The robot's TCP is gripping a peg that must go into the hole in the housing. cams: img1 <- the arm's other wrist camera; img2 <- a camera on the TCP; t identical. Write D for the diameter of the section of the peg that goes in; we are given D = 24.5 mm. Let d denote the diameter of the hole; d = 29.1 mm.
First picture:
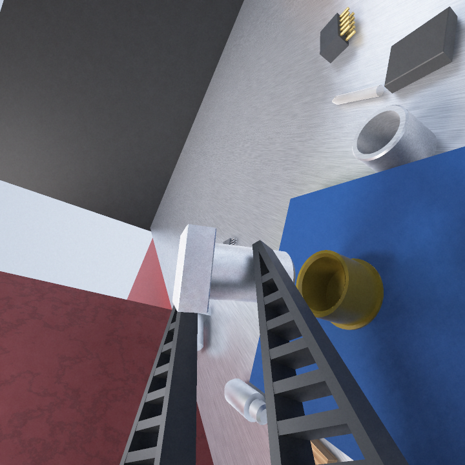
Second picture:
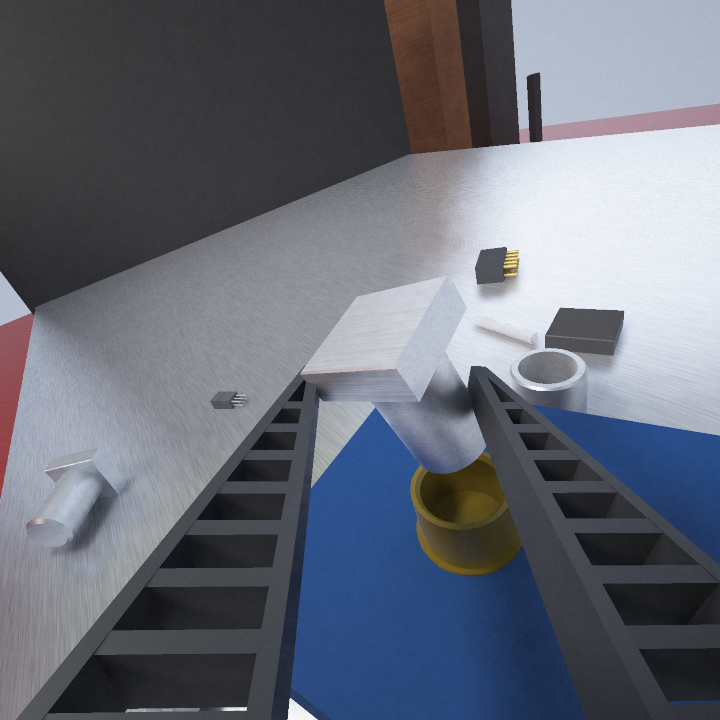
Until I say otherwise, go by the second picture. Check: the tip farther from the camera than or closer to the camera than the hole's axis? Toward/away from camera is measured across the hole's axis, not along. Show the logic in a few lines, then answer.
The second picture: tip at (453, 443), hole at (460, 484)
The first picture: tip at (284, 277), hole at (319, 282)
Let g be the gap along the axis, d the offset away from the second picture's camera, and s the offset to the right in the second picture
s ≈ 0.6 mm
In the second picture it looks 12.3 mm out along the axis: 0.64 g + 0.77 d = 12.3
In the first picture it looks 3.4 mm across the axis (down is positive): -0.75 d - 0.66 s = 3.4
Solving: g = 25.3 mm, d = -5.1 mm
Answer: closer
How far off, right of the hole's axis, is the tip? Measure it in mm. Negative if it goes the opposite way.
+0.6
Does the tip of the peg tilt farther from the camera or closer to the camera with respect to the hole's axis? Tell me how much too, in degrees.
farther, 2°
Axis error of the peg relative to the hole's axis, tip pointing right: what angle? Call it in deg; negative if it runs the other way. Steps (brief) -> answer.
Tip at (453, 443)
30 mm back along its center line: (408, 377)
If it were straight, that would be at (437, 365)
The difference has a component of 31.1 px left
At about 3.67 px/mm, that's 31.1 / 3.67 = 8.5 mm
Its tail end leans asin(8.5 / 30) = 16° that way, so its tip points right
Answer: +16
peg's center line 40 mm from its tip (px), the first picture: (200, 269)
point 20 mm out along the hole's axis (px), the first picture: (290, 272)
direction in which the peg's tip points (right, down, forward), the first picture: [0.96, 0.13, 0.24]
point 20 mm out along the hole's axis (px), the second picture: (451, 444)
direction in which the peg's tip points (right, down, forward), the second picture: [0.52, 0.71, 0.48]
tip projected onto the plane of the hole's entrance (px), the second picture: (464, 496)
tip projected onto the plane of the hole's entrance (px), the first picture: (322, 290)
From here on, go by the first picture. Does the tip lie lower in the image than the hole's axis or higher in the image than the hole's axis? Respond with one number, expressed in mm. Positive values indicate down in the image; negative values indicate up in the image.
+3.4
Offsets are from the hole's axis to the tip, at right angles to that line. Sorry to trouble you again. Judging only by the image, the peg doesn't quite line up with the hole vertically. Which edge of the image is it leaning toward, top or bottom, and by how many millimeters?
Bottom, 3.4 mm
